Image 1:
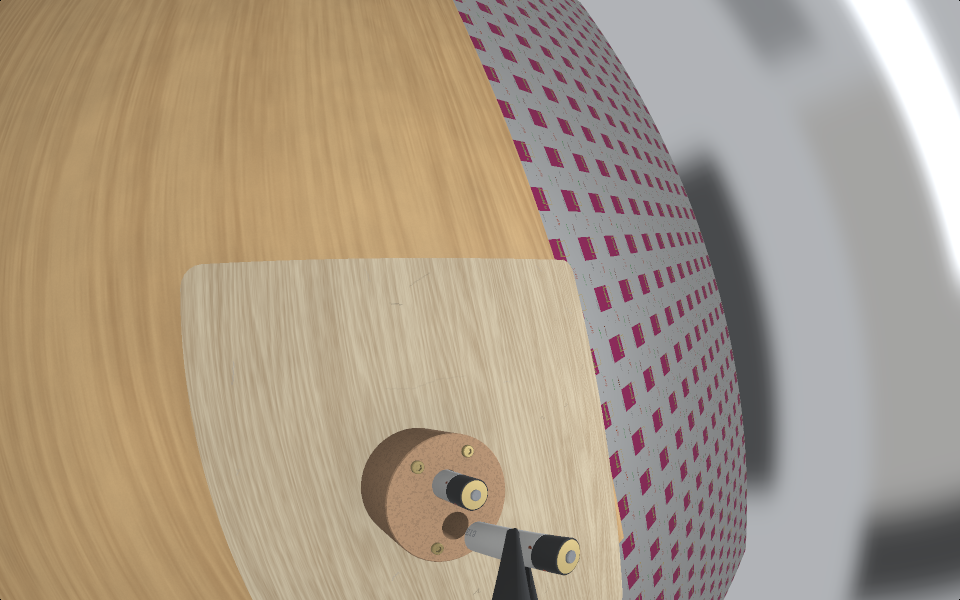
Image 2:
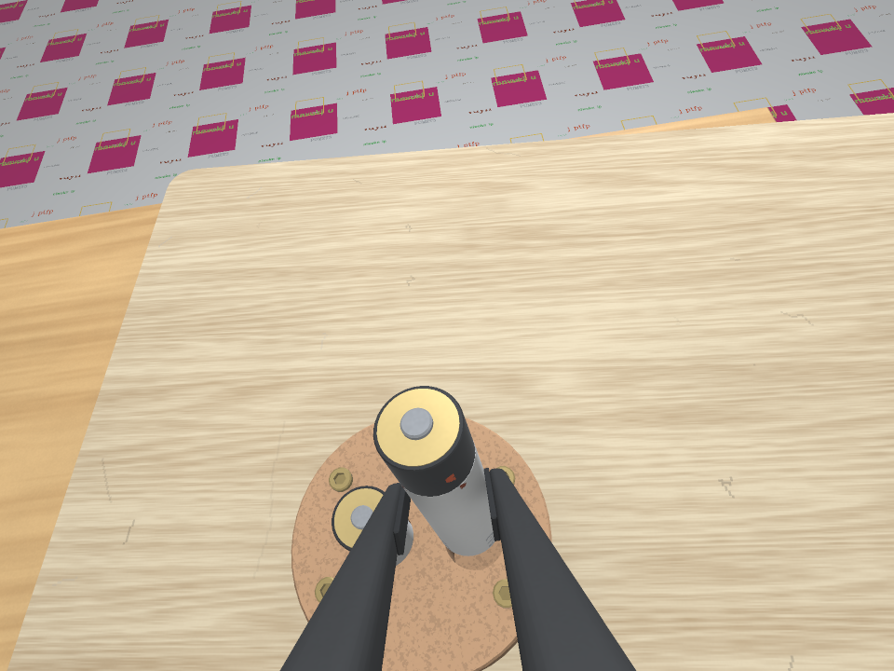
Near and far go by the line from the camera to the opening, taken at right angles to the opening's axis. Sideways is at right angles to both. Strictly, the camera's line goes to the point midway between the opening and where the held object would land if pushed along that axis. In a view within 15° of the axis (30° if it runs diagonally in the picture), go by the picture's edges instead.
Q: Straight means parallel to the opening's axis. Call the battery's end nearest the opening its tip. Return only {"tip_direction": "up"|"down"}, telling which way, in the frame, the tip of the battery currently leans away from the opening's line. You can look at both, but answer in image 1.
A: {"tip_direction": "down"}

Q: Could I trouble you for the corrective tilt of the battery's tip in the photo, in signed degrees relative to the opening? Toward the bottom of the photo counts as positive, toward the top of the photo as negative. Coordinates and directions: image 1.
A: -7.1°
